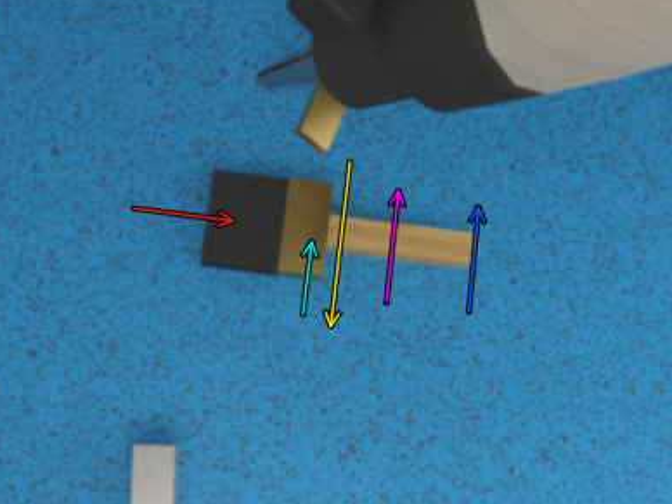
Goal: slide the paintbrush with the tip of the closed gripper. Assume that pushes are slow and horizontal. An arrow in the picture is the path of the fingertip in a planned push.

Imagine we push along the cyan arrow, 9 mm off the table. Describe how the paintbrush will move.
It slides along with almost no turn.
